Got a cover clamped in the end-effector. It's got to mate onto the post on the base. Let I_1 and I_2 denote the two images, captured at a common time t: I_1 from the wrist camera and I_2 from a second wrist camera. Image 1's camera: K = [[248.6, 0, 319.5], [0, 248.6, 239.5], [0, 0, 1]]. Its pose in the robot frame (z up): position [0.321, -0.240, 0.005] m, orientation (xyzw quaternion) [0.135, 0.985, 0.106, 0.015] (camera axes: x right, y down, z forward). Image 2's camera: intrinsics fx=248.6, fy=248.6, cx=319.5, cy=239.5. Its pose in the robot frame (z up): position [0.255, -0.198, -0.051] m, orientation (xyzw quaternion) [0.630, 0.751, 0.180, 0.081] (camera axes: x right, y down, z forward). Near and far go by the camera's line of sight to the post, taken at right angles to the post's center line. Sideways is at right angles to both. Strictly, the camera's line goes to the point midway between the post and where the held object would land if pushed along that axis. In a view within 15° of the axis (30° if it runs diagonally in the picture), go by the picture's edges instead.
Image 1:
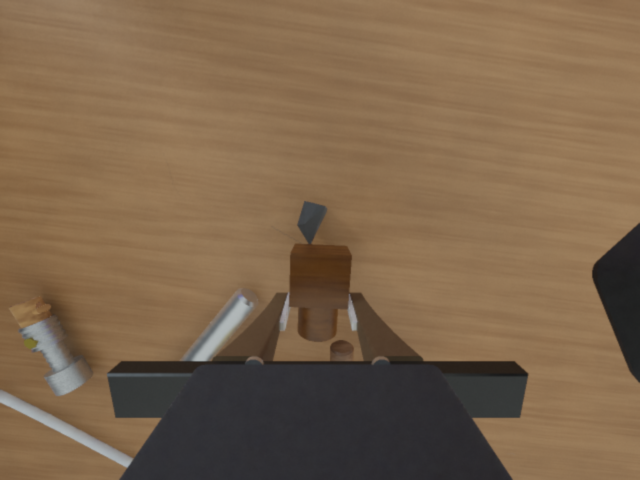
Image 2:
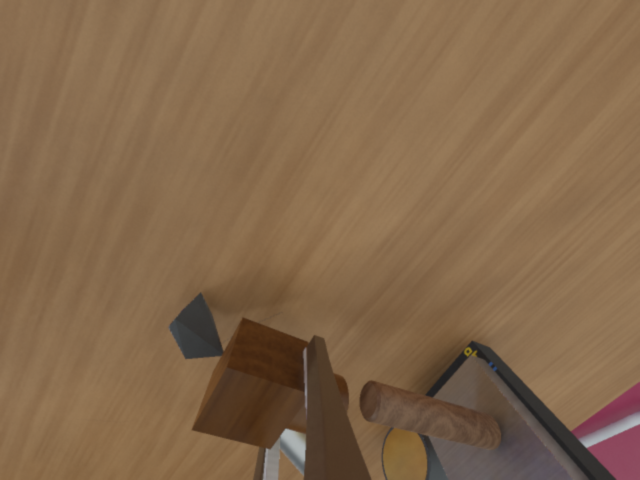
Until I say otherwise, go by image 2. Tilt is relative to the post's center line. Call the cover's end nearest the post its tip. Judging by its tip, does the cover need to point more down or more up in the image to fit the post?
up
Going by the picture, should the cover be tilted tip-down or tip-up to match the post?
tip-up
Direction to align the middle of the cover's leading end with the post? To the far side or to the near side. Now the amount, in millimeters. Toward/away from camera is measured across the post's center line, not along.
near side, 13.0 mm
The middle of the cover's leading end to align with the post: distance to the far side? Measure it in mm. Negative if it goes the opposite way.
-13.0
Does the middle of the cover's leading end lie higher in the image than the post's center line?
no
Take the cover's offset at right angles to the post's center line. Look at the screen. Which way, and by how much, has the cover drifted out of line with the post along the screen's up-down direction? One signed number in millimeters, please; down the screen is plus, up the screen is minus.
+4.4 mm
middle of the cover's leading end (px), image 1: [317, 330]
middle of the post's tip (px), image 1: [341, 346]
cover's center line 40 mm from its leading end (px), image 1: [320, 257]
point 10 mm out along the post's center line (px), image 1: [342, 328]
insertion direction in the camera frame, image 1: [0.00, 0.98, 0.21]
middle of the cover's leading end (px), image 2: [333, 405]
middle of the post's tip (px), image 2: [367, 399]
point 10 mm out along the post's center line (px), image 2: [342, 393]
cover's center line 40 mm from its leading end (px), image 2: [231, 373]
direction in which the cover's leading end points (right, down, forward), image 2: [0.87, 0.43, 0.25]
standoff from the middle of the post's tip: 5.7 mm
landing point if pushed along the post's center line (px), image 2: [347, 408]
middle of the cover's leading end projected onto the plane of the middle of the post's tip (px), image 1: [317, 340]
